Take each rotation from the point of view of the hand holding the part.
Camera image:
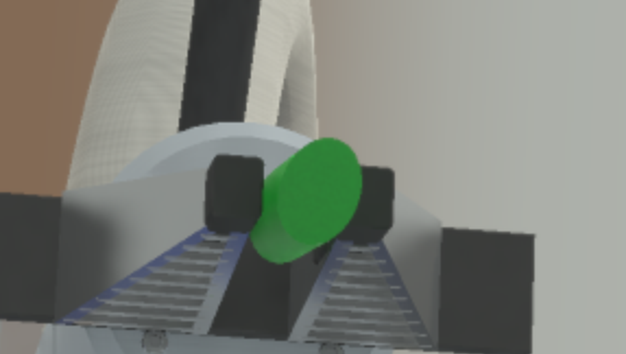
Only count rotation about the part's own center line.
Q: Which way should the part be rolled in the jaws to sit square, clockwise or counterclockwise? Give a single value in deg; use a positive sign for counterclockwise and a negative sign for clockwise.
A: -17.0
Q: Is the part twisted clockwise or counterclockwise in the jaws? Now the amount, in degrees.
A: Counterclockwise, 17.0°
